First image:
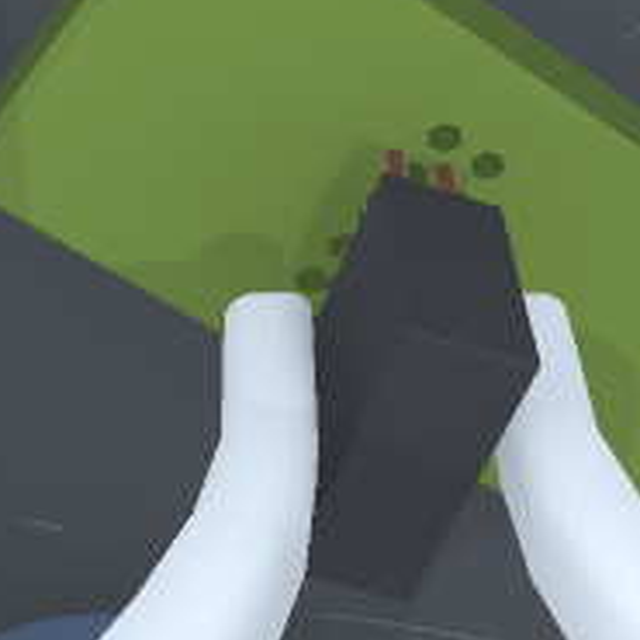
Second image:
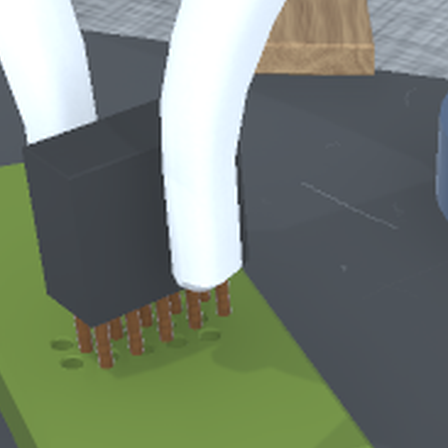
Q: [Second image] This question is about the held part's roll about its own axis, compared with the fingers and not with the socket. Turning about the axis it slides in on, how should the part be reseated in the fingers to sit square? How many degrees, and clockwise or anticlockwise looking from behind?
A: 20 degrees anticlockwise
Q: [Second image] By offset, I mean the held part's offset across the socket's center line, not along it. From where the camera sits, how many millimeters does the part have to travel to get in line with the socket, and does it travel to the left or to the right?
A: 2.8 mm, to the left
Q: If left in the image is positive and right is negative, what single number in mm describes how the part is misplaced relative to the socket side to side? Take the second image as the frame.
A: -2.8 mm
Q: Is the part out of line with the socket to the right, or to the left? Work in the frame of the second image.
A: right
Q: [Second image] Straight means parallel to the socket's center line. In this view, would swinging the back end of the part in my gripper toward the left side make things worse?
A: Yes
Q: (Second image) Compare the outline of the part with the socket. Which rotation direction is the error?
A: Counterclockwise
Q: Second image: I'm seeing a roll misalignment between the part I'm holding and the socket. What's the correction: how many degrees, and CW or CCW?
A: 16° CW
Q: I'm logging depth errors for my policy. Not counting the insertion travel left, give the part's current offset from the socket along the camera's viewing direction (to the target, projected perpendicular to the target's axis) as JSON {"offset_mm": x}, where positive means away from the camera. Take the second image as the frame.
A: {"offset_mm": 0.8}
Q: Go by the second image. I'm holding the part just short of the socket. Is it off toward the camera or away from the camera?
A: It's off away from the camera.
